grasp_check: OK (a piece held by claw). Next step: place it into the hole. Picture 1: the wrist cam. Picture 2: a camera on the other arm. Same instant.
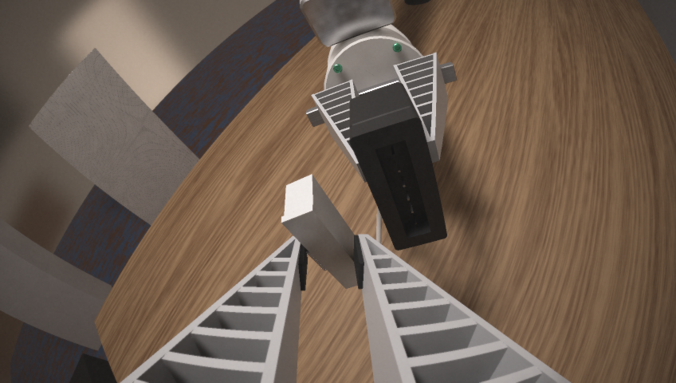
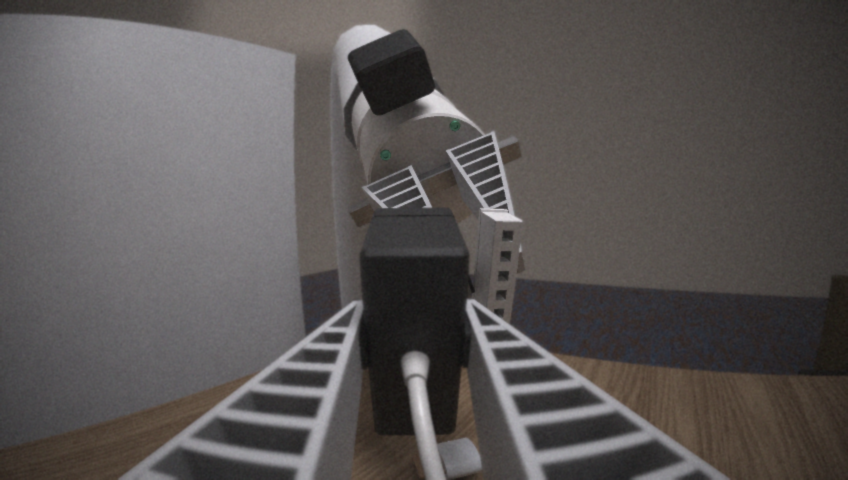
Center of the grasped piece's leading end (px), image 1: (329, 219)
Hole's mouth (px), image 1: (407, 196)
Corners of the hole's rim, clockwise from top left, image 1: (374, 149), (405, 140), (430, 232), (407, 238)
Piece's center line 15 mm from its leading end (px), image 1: (332, 257)
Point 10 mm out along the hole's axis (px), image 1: (411, 218)
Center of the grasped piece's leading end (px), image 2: (502, 285)
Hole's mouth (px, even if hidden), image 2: (413, 295)
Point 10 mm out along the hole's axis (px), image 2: (413, 279)
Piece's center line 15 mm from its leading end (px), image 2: (487, 269)
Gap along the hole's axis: 2.4 mm
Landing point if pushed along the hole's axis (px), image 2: (504, 289)
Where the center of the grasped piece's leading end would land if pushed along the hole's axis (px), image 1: (329, 214)
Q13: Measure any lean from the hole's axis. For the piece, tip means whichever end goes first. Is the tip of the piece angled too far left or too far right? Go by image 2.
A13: Too far right
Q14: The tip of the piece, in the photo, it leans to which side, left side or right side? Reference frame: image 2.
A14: right
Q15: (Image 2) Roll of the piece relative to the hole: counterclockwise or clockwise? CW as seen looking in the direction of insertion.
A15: Counterclockwise
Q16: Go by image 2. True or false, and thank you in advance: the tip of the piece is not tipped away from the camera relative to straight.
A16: True
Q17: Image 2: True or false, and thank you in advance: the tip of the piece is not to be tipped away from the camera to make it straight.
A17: False
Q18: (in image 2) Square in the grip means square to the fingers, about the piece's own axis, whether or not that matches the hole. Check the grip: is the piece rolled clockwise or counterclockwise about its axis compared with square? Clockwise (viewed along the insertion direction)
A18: Counterclockwise
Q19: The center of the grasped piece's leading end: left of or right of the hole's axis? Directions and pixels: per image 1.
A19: Left
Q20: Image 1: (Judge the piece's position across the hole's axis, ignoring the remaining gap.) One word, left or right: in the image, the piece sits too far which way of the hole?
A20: left
